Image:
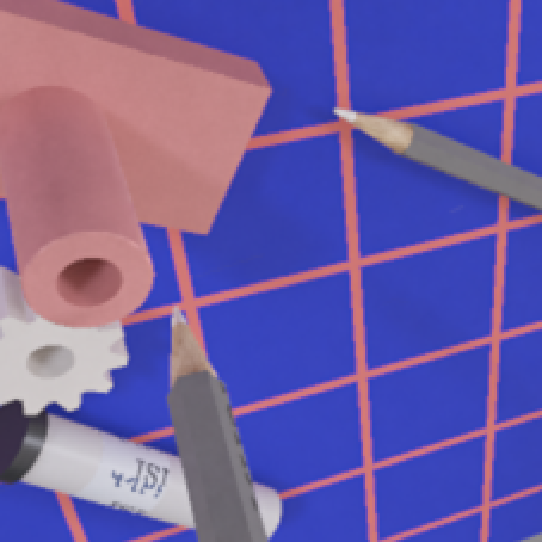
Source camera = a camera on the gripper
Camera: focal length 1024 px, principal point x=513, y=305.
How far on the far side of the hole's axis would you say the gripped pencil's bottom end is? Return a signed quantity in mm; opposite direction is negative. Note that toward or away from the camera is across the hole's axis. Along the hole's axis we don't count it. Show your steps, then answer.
Leading end at x=175, y=309, hole at x=89, y=282
Gap along the axis ≈ 6.6 mm
Pushed straight in, it lands at x=168, y=286
Its miss has a component of 22.9 px away from the camera
Scale that way ≈ 4.22 px/mm
Offset = 22.9 / 4.22 = 5.4 mm
Answer: 5.4

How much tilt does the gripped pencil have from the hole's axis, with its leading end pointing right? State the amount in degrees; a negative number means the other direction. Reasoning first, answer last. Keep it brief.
Leading end at x=175, y=309
50 mm back along its center line: x=228, y=522
If it were straight, that would be at x=243, y=517
The difference has a component of 15.6 px left
At about 6.93 px/mm, that's 15.6 / 6.93 = 2.3 mm
Its tail end leans asin(2.3 / 50) = 3° that way, so its leading end points right
Answer: 3

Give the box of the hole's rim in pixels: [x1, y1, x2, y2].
[56, 257, 122, 306]

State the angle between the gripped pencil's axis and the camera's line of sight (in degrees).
41°

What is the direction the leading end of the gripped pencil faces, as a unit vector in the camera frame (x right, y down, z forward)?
[-0.38, -0.64, 0.67]

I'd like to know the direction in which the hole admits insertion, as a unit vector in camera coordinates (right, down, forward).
[-0.42, -0.63, 0.65]

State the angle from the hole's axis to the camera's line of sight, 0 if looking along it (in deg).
39°
